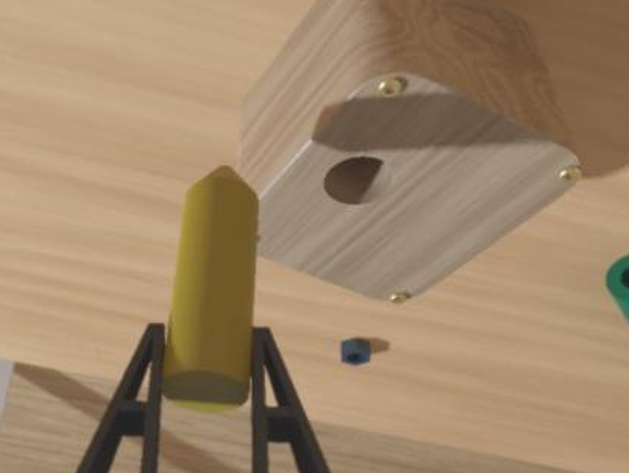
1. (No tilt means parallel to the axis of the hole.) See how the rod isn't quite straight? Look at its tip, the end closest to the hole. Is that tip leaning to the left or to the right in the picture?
Right
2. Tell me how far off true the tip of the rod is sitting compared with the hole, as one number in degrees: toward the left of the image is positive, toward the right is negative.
-2°
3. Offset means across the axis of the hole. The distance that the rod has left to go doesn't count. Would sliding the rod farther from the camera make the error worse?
No
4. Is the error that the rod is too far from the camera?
No
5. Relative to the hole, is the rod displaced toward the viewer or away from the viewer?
Toward the viewer
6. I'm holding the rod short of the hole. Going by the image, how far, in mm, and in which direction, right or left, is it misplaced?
31.3 mm, left
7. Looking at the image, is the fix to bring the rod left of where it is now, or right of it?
The fix is to bring it right.
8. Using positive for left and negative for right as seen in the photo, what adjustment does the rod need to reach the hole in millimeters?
-31.3 mm
